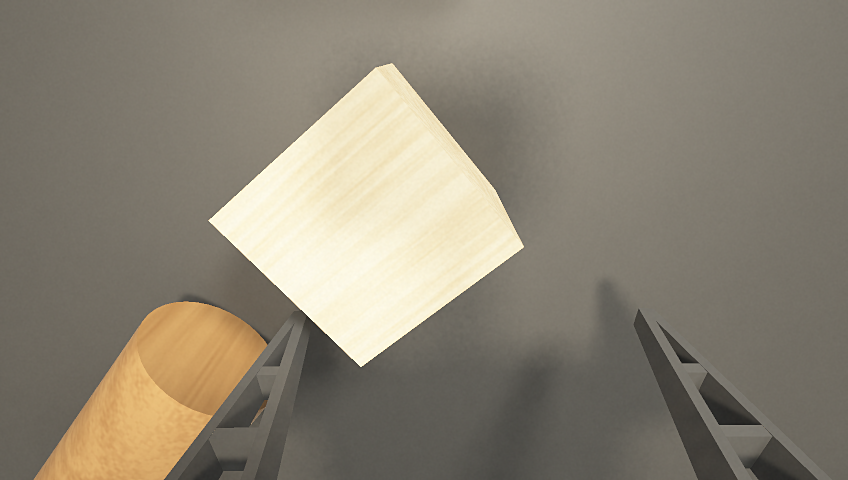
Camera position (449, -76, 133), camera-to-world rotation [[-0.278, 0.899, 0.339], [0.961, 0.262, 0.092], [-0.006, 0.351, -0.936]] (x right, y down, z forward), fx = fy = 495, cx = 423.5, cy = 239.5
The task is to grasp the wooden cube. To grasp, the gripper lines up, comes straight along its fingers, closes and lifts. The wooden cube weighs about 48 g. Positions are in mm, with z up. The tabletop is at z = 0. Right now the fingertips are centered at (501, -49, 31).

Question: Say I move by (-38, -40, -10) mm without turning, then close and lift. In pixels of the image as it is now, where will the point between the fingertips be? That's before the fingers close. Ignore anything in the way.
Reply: (349, 104)

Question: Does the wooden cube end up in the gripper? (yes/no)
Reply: no
